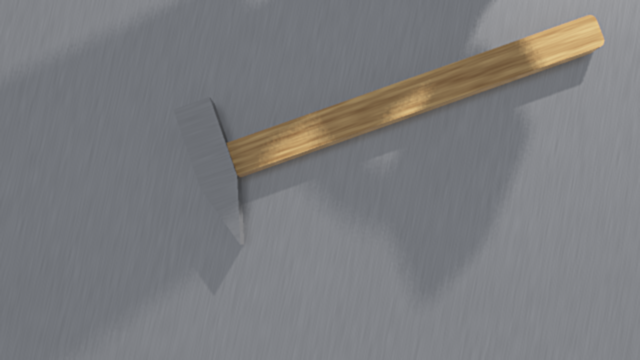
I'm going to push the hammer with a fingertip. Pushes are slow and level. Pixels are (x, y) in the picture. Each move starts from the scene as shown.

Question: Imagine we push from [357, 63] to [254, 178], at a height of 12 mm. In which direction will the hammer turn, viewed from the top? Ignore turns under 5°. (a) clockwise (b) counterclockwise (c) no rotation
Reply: a

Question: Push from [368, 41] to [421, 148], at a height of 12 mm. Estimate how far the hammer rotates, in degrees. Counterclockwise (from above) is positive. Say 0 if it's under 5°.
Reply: -23

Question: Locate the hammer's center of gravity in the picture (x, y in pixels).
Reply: [243, 151]

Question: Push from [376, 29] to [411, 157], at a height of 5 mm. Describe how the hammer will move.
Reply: It slides, and turns clockwise by about 25° (seen from above).

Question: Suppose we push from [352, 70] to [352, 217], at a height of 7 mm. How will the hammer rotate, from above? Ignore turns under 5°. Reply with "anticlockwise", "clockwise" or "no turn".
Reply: clockwise

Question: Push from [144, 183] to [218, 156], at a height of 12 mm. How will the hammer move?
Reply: It slides along with almost no turn.

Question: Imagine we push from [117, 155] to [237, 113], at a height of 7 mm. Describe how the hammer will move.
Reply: It slides, and turns clockwise by about 35° (seen from above).

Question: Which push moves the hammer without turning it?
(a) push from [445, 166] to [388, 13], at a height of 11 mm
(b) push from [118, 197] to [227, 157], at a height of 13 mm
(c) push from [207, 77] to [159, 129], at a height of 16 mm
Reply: (b)
